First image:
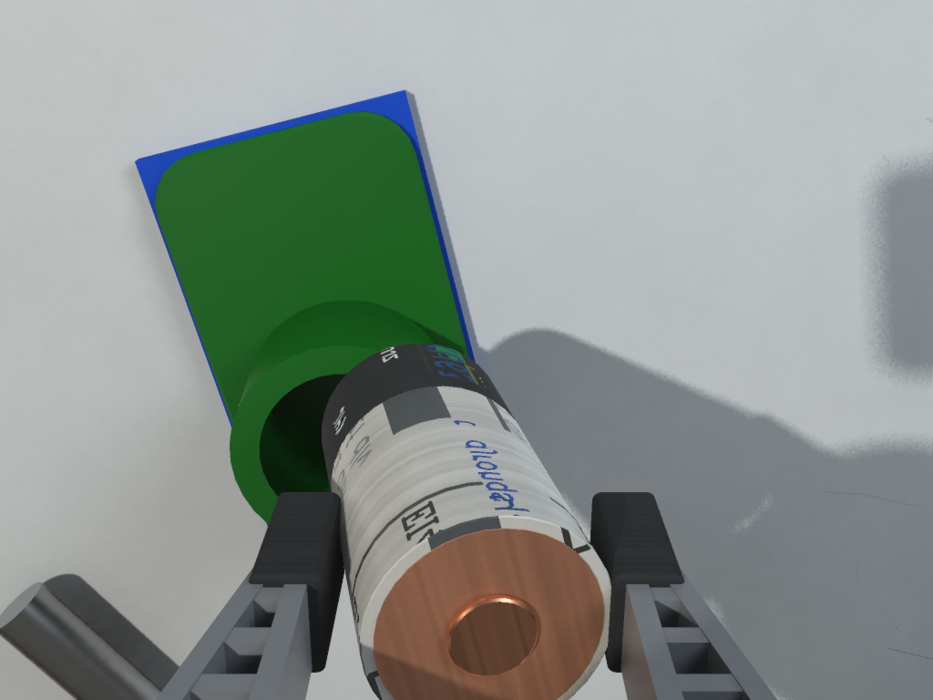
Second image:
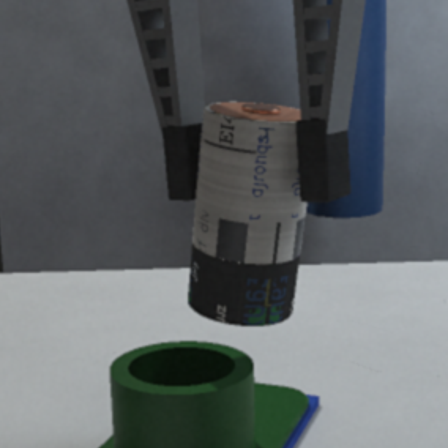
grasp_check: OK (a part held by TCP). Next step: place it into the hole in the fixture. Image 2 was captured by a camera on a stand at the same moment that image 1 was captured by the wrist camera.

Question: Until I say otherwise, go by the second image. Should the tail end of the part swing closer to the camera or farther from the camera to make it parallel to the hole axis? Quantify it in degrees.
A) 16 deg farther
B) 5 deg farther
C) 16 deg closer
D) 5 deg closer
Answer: B
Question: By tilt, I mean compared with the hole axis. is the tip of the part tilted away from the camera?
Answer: yes
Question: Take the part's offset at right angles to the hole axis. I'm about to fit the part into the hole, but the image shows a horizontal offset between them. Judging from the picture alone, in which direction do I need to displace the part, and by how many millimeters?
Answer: Left, 18.7 mm.
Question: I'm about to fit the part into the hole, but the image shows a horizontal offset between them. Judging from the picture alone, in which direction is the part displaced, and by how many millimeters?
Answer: Right, 18.7 mm.
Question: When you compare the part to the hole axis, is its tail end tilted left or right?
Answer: right
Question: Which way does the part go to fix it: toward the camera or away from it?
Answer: Toward the camera, 3.2 mm.
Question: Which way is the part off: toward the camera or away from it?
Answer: Away from the camera, 3.2 mm.
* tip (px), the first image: [413, 428]
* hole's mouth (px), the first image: [344, 451]
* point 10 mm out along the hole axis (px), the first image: [342, 475]
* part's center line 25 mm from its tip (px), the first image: [438, 495]
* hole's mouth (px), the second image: [181, 365]
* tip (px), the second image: [239, 305]
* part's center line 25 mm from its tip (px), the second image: [248, 229]
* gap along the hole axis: 18.2 mm
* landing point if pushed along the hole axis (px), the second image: [240, 360]
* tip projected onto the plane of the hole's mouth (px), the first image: [411, 389]
